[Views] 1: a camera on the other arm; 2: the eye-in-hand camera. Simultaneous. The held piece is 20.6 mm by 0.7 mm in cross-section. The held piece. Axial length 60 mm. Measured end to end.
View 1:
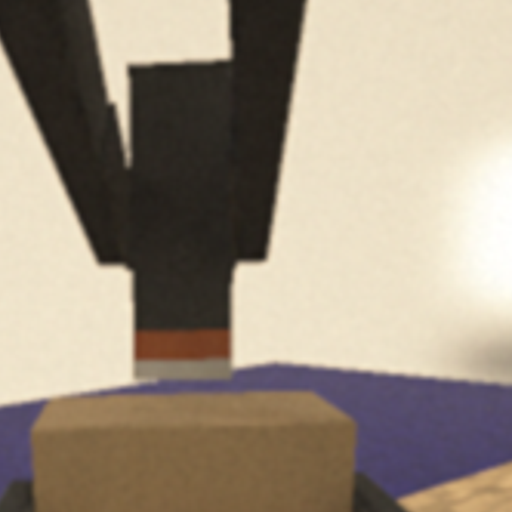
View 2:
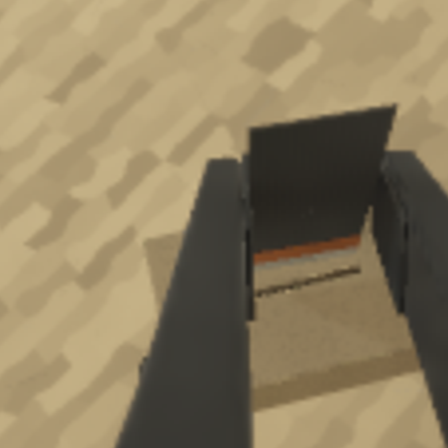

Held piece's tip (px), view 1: (182,379)
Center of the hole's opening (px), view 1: (185,406)
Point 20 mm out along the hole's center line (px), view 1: (185,308)
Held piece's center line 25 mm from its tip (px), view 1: (182,254)
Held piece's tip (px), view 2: (304,260)
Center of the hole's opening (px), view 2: (308,281)
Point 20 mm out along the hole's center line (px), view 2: (313,246)
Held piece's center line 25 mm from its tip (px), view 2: (310,212)
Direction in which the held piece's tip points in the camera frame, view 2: [0.01, 0.39, 0.92]
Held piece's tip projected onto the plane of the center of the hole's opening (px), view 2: (302,269)
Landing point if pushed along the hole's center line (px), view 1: (182,404)
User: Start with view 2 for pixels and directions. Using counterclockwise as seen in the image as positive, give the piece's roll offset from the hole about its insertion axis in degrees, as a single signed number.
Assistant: -4
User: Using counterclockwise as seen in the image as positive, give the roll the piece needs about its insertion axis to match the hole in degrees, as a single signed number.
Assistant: 4
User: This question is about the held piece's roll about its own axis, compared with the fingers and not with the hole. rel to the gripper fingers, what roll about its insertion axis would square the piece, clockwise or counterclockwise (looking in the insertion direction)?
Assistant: clockwise
